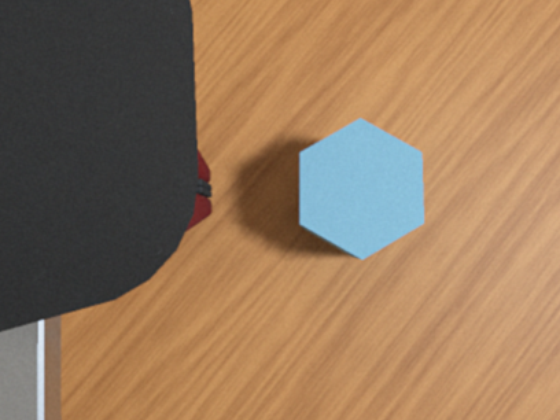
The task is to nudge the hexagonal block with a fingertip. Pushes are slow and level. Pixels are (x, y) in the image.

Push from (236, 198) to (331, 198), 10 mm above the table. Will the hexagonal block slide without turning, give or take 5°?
Yes
